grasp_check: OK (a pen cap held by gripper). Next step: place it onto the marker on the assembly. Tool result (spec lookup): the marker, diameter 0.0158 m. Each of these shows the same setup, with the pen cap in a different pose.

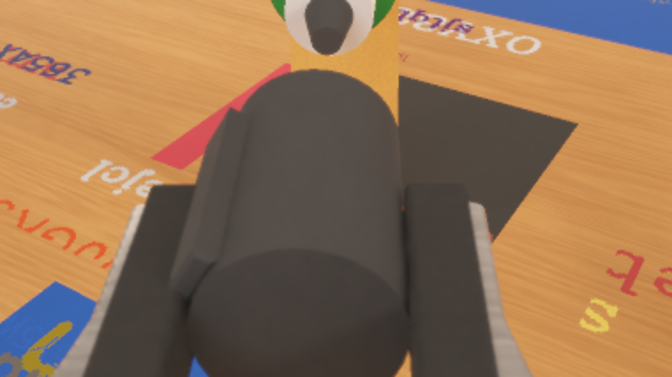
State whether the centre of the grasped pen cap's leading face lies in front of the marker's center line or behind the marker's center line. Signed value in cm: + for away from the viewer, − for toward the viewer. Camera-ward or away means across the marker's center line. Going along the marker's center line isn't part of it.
-0.01
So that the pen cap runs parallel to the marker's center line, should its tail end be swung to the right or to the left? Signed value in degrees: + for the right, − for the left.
-0.2
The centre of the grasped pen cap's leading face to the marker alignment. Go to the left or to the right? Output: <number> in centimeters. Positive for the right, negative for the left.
0.01

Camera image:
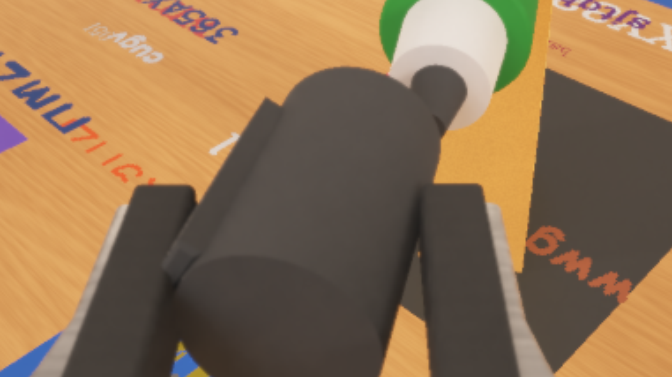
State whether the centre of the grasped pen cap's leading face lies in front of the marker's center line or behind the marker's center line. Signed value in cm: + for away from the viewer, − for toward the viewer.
-0.08
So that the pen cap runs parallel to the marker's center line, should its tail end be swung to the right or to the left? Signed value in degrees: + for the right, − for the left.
0.6
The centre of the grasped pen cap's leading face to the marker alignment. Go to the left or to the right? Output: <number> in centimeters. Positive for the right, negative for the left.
0.77
